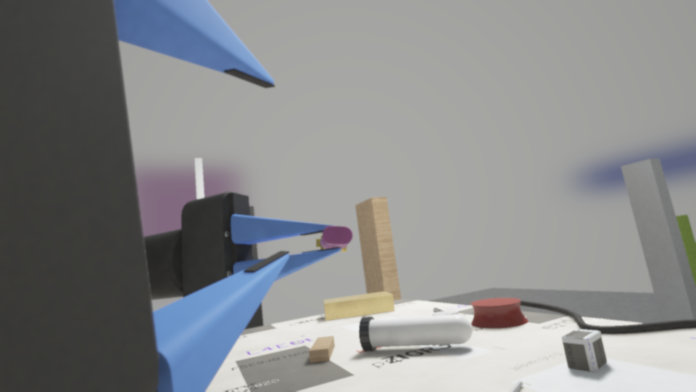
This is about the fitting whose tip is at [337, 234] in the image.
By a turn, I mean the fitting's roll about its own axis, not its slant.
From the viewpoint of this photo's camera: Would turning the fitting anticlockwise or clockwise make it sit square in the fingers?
Anticlockwise
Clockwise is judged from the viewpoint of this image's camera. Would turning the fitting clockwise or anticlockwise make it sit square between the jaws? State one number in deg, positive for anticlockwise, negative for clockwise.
8
